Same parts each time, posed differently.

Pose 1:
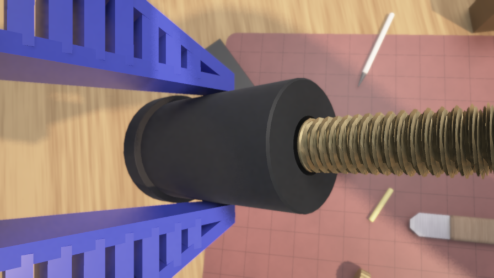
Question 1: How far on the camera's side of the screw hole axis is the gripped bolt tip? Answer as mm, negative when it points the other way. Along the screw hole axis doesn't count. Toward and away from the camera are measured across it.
0.0
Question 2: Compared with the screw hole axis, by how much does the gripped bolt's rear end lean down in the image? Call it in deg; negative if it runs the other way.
0
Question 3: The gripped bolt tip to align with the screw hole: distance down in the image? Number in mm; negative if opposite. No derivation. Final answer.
0.0

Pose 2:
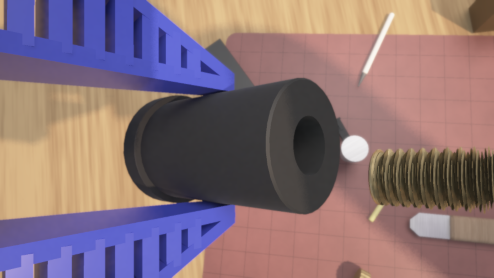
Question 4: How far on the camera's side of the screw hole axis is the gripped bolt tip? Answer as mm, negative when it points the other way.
-6.3
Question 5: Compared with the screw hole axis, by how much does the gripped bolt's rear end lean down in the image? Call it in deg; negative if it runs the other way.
-1
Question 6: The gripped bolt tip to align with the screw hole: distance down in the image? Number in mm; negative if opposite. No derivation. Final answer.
-5.5

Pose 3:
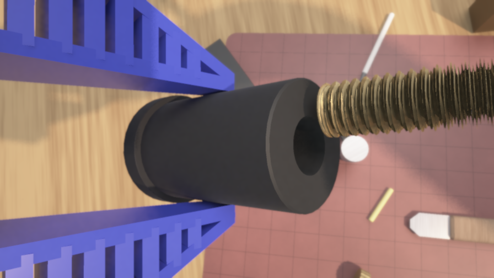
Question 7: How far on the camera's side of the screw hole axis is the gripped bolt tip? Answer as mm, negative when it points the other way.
-1.9
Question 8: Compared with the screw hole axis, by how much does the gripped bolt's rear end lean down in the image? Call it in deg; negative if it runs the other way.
-1
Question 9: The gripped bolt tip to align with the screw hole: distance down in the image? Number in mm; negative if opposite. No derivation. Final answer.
6.1

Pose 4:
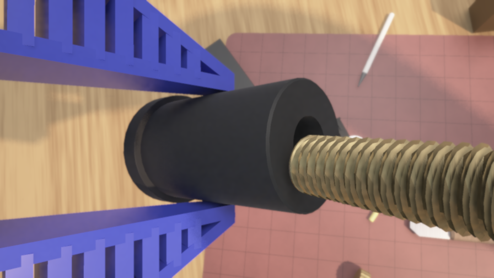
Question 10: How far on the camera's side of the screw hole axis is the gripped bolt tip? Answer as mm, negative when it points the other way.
4.6
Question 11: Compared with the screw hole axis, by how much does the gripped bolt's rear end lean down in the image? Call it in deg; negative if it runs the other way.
5
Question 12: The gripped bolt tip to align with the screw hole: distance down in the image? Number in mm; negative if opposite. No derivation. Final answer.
-3.3

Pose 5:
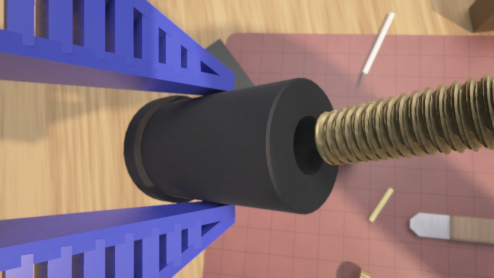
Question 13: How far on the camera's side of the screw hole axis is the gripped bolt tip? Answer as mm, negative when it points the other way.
-2.4
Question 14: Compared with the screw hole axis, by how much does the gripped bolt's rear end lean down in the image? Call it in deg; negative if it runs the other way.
-6
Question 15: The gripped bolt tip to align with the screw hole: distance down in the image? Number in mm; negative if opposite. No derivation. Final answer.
1.1

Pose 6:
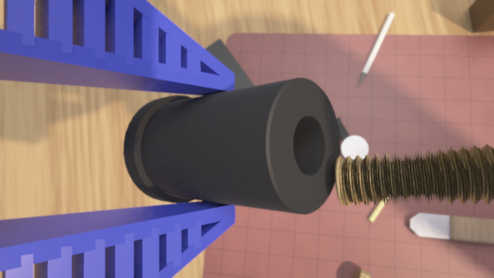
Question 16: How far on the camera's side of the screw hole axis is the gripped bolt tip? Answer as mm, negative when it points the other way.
-8.9
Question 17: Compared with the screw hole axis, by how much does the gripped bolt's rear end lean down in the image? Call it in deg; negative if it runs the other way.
-5
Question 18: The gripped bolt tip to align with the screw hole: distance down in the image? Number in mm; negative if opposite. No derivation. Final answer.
-6.6

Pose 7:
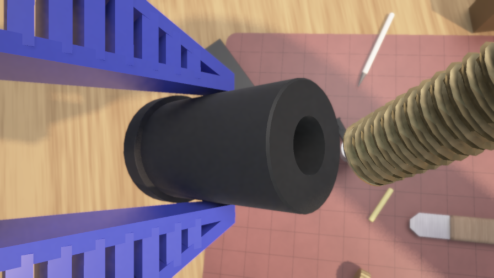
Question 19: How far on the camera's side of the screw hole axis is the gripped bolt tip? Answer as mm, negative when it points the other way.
4.9
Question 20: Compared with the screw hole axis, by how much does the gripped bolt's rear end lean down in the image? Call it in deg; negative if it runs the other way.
-20
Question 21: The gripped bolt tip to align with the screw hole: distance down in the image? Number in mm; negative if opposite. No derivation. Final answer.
-1.6

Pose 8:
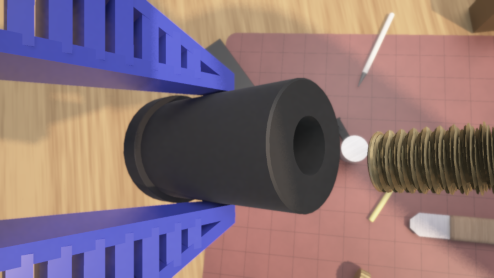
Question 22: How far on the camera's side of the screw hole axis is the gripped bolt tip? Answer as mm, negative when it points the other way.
-1.3
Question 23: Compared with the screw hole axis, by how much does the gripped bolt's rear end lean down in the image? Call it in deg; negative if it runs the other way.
-2
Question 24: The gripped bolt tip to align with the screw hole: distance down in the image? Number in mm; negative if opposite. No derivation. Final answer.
-2.9
